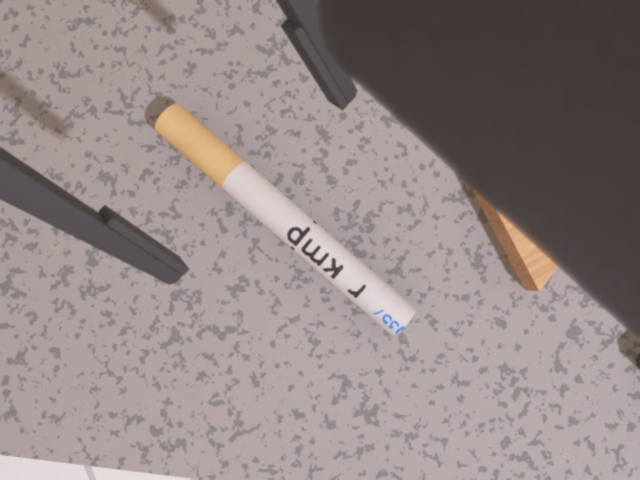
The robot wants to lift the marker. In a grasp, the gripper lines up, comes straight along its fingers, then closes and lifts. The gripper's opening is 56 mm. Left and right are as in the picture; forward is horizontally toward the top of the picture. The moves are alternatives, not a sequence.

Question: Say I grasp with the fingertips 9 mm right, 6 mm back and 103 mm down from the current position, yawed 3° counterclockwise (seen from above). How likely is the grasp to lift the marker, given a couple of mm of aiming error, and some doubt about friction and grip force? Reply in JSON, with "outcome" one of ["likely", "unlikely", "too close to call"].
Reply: {"outcome": "too close to call"}

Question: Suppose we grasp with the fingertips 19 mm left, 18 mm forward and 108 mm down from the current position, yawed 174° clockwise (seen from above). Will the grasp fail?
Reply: No.

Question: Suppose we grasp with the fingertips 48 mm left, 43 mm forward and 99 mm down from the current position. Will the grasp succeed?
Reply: No.

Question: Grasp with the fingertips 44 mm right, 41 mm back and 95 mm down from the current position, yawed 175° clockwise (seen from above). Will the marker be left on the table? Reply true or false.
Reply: true

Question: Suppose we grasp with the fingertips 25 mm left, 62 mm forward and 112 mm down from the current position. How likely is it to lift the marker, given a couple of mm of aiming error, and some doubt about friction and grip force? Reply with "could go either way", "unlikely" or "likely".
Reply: unlikely

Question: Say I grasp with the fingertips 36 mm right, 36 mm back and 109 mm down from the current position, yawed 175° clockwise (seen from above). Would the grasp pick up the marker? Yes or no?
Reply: Yes
